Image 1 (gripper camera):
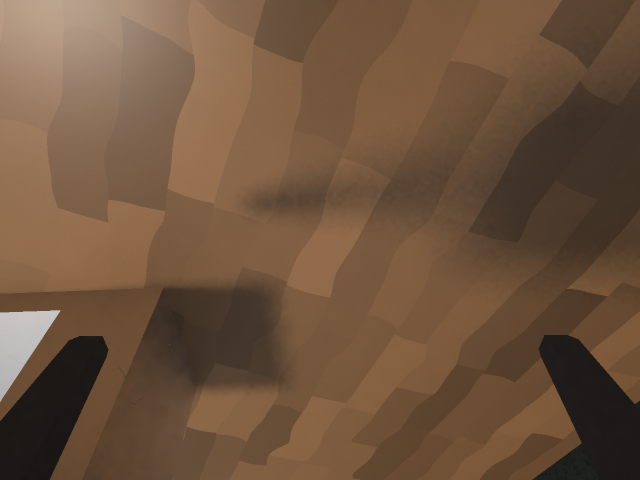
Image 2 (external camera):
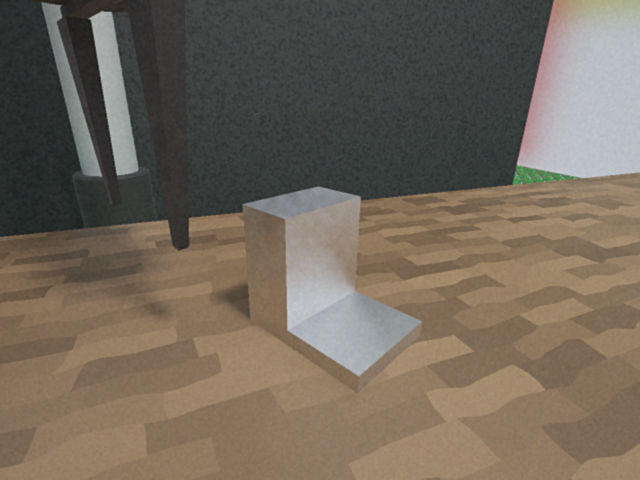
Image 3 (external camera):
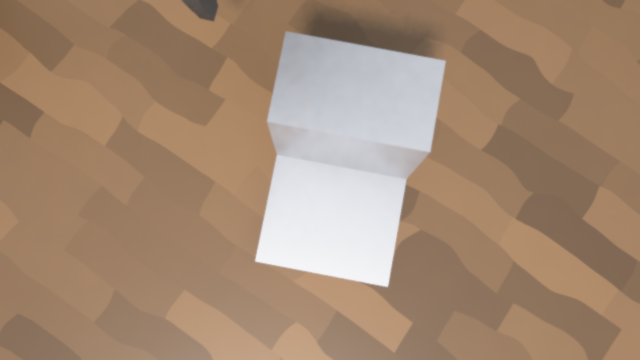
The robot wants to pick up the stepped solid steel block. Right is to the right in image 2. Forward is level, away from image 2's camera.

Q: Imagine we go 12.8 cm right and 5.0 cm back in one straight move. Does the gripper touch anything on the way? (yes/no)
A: yes
